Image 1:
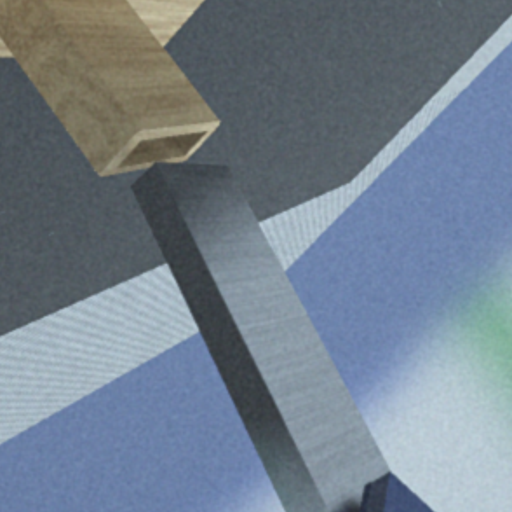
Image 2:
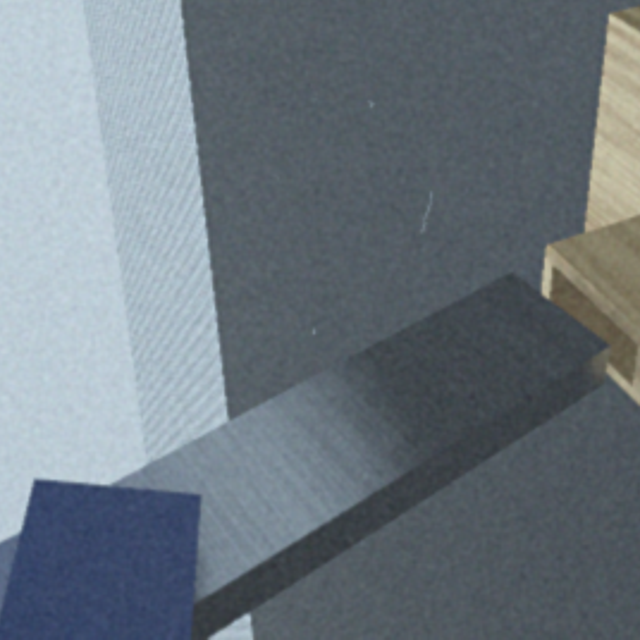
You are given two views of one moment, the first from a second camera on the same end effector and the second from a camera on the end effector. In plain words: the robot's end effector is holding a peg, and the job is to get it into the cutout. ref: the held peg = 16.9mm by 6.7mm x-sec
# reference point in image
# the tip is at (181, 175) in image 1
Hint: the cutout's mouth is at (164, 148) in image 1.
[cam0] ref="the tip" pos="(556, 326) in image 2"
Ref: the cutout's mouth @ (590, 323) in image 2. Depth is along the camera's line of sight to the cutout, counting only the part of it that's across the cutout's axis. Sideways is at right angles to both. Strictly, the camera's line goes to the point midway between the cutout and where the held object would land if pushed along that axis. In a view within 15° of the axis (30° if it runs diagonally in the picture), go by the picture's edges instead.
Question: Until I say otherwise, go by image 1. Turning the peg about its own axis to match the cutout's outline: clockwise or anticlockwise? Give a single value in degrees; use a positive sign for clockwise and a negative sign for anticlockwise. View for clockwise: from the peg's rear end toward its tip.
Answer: -1.4
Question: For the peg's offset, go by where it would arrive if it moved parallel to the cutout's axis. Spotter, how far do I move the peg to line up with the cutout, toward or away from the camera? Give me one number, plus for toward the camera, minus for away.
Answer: +1.1 mm
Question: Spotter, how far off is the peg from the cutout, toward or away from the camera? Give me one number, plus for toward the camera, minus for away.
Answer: -1.1 mm
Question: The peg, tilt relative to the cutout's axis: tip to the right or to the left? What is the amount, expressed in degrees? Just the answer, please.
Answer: Right, 8.3°
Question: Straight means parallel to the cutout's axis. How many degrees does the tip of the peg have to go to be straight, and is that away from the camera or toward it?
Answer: 8.1°, toward the camera
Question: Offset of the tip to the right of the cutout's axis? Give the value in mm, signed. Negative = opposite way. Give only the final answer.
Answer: -0.4
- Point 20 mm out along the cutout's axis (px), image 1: (232, 239)
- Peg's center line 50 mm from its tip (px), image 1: (317, 443)
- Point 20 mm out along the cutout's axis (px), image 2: (466, 369)
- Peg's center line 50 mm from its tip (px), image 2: (254, 502)
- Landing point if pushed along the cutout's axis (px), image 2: (588, 314)
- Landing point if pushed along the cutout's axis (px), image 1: (163, 151)
